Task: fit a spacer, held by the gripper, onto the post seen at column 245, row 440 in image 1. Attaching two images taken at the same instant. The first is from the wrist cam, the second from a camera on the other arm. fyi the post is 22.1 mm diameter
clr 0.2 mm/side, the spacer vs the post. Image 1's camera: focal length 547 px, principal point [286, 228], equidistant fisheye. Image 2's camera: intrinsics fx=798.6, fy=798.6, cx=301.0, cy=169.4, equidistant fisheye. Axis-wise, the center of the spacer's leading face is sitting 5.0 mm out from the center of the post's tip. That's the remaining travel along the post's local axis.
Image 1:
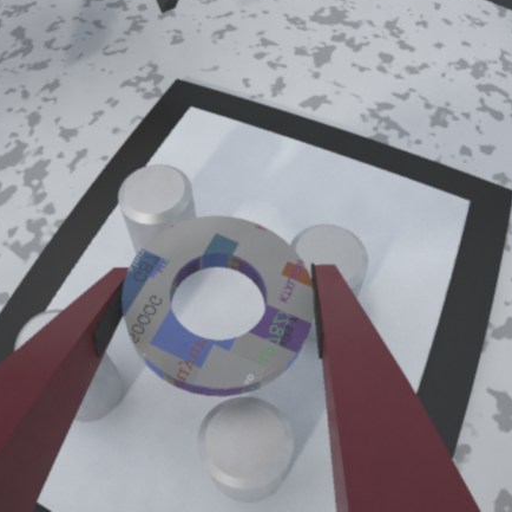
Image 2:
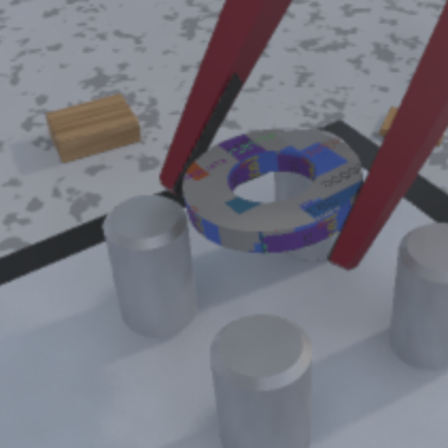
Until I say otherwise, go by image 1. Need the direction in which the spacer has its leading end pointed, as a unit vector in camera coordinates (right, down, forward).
[-0.13, 0.57, 0.81]
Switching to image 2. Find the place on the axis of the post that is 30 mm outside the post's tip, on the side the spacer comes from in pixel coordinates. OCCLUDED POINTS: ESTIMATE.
[312, 53]
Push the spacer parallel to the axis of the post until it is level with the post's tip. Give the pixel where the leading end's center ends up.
[275, 212]
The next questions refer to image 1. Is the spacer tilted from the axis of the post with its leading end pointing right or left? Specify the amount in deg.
5 degrees left
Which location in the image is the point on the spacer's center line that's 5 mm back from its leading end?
[218, 298]
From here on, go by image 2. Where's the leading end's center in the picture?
[274, 196]
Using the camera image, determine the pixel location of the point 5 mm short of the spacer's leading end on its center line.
[272, 180]
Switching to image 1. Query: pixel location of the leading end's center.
[218, 307]
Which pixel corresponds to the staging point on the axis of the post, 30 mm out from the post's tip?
[240, 404]
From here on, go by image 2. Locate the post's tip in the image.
[312, 146]
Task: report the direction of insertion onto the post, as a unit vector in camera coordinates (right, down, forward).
[0.00, 0.81, 0.58]
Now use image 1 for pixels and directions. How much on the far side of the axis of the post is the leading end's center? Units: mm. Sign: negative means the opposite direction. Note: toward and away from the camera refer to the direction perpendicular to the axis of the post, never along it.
31.6
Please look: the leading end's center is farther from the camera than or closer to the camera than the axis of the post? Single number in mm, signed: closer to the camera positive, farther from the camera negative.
-31.6
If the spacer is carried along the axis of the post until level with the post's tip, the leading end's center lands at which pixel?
[219, 316]
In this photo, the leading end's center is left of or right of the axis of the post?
left
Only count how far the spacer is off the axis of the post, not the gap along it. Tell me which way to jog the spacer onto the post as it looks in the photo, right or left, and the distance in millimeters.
Right, 1.6 millimeters
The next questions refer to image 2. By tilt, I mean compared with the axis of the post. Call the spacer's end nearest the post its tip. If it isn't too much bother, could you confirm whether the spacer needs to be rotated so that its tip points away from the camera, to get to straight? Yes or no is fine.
Yes
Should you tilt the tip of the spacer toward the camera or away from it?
away
